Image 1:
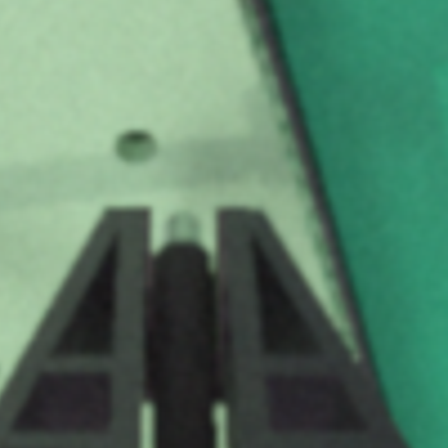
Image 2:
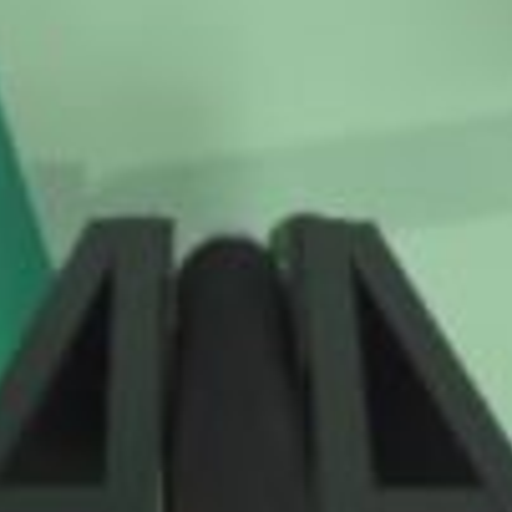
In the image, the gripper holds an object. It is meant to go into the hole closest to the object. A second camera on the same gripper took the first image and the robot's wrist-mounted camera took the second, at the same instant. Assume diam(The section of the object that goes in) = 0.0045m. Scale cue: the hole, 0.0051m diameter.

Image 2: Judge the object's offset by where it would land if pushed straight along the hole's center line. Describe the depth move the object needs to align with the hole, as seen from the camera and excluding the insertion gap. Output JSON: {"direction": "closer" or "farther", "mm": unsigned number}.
{"direction": "farther", "mm": 3.5}
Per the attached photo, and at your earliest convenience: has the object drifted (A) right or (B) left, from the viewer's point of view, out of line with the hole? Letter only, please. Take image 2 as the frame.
B
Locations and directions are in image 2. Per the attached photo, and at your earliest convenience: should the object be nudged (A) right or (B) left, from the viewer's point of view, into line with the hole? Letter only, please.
A
